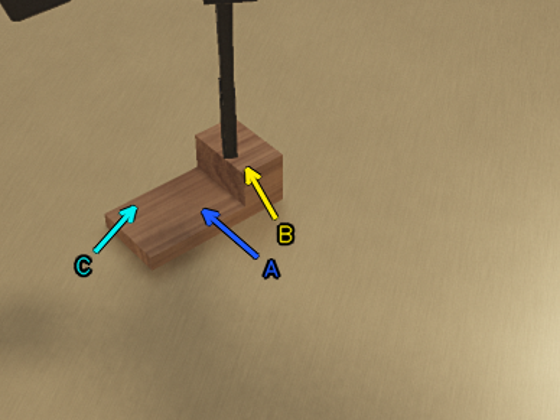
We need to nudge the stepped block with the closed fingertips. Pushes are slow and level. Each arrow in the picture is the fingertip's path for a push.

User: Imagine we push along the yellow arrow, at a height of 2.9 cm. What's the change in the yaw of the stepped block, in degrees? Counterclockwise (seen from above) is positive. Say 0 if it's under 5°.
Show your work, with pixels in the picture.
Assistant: The push goes from (275, 217) to (247, 169).
In the picture, it goes mostly up.
The center of mass is at (213, 186). Projected to the push's height, it's at (212, 167).
The push's line passes right of the center of mass.
Pushing up, right of the center of mass, turns it counterclockwise.
Answer: 15
